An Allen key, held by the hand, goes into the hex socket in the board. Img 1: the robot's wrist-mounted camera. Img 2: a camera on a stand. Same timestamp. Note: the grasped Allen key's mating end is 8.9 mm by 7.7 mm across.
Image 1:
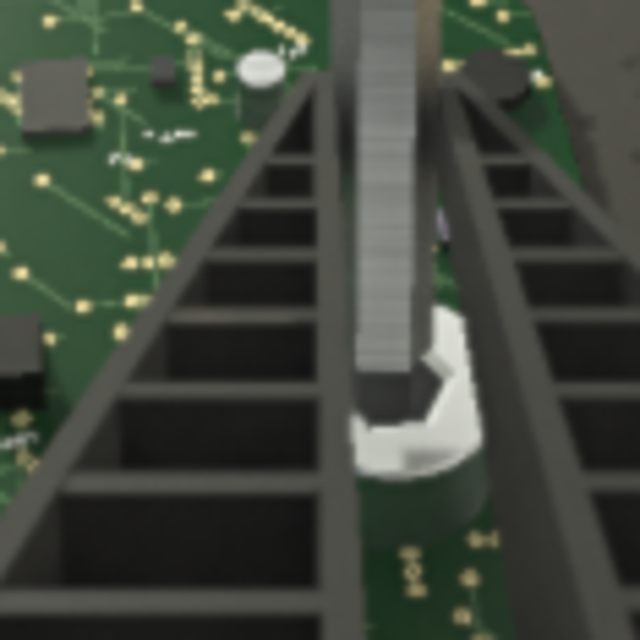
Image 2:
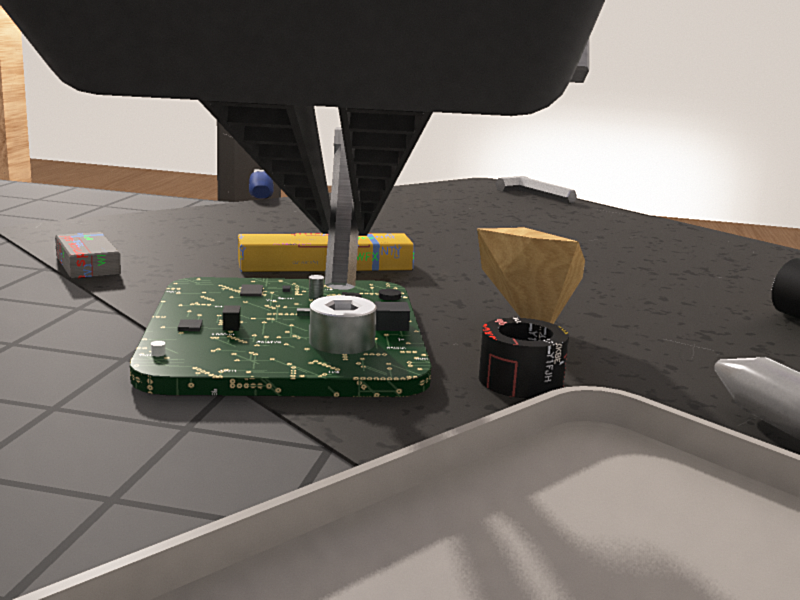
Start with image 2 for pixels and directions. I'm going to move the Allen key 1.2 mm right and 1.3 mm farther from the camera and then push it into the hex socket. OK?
Not yet. Tilt the Allen key's rear end 2 degrees left and 27 degrees closer to the camera, pivoting on its lower end. Roll it 6 degrees counterclockwise, as seen from its rear end. Then make that move, and slide it straight in.
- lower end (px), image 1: (381, 352)
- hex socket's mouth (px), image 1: (392, 380)
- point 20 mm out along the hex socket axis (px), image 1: (399, 232)
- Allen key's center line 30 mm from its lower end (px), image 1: (386, 13)
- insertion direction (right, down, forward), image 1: [0.00, 0.72, 0.70]
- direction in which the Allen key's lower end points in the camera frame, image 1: [0.00, 0.96, 0.29]
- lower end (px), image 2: (339, 287)
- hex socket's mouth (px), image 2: (343, 305)
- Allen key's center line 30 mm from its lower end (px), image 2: (346, 188)
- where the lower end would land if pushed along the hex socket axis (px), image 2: (339, 306)
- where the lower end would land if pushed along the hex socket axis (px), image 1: (379, 393)
